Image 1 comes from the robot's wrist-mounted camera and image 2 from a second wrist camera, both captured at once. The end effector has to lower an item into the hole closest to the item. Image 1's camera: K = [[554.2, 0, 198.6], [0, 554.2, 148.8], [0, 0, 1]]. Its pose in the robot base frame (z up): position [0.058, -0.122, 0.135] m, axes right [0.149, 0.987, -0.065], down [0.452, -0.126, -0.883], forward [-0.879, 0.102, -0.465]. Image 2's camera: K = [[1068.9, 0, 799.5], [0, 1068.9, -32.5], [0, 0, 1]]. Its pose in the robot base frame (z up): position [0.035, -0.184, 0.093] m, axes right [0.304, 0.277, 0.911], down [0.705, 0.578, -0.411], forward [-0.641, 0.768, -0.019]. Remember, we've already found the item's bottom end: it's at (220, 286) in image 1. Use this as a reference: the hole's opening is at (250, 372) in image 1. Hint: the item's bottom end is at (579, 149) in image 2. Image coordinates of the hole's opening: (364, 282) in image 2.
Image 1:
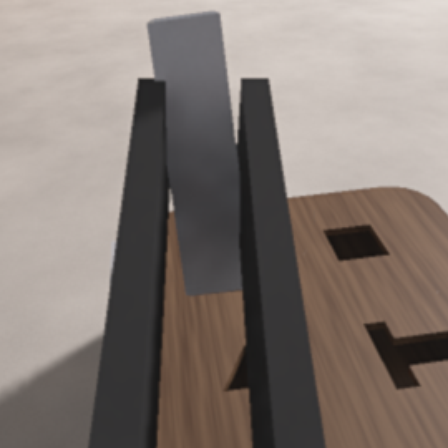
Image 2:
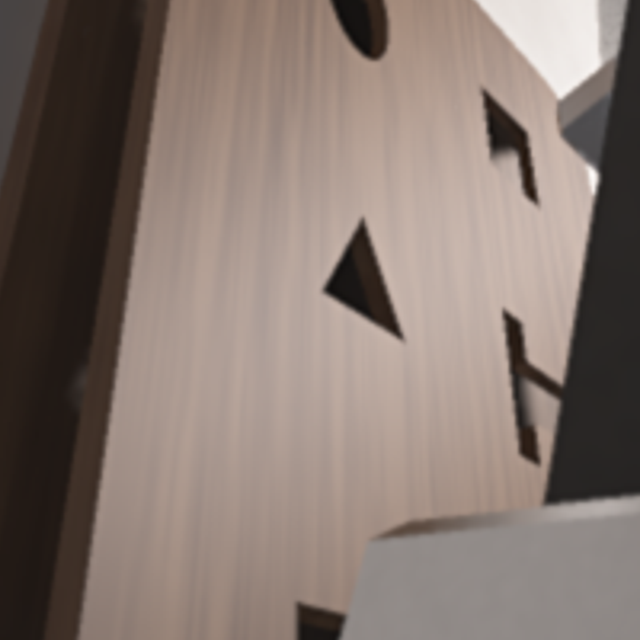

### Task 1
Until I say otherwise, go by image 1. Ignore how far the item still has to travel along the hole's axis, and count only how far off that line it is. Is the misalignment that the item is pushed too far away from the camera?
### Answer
No
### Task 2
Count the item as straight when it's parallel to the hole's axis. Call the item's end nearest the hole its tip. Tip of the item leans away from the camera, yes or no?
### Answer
No
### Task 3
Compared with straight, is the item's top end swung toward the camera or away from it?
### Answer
The top end is swung away from the camera.
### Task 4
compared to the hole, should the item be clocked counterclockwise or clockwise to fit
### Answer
counterclockwise
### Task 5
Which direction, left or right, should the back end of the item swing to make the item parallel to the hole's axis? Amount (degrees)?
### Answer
4.4° right
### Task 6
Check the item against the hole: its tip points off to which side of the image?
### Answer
Right
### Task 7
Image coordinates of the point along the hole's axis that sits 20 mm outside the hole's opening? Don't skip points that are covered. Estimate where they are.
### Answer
(248, 295)
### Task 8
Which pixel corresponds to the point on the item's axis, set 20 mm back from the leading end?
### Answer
(205, 176)
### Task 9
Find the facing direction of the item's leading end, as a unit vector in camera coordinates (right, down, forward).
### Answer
[0.13, 0.98, 0.18]
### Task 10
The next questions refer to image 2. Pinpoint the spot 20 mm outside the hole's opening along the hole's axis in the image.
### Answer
(571, 189)
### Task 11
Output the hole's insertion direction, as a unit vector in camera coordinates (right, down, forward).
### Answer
[-0.91, 0.41, 0.02]
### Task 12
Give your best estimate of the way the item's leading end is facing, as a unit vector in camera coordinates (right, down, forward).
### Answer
[-0.77, 0.62, -0.16]
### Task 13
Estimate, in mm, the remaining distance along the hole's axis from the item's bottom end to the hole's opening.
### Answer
23.2 mm
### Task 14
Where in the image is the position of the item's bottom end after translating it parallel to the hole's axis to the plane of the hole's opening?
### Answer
(329, 261)
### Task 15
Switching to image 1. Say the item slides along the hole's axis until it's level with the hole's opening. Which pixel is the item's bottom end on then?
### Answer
(225, 376)
